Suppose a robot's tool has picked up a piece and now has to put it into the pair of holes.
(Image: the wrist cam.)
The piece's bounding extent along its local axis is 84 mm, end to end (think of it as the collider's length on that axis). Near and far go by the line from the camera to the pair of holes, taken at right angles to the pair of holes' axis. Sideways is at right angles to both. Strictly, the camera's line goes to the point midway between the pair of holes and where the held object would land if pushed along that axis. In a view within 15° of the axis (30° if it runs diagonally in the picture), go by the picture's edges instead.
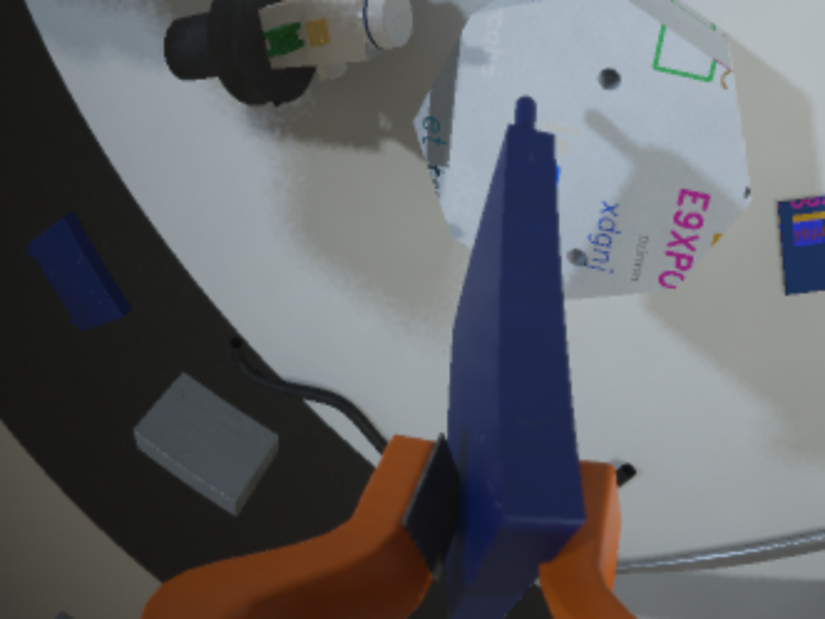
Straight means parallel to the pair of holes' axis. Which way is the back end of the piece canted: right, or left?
It's canted right.
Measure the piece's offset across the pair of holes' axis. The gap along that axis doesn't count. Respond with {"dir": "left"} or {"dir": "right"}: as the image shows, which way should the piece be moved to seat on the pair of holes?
{"dir": "right"}
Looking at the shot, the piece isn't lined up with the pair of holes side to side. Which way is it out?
Left
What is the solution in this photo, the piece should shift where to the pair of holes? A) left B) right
B
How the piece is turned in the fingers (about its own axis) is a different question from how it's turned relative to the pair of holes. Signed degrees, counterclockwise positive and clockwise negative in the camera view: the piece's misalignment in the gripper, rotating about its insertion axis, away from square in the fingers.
-24°
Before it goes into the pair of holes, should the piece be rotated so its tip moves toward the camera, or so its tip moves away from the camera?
It should be rotated so its tip moves away from the camera.
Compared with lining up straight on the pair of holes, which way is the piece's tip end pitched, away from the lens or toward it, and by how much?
Toward the lens, 5°
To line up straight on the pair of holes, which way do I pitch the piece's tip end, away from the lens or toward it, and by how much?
Away from the lens, 5°
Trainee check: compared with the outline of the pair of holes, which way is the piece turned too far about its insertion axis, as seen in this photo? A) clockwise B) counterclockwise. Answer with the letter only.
A
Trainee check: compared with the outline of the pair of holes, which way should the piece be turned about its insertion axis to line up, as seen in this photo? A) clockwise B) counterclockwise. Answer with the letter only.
B
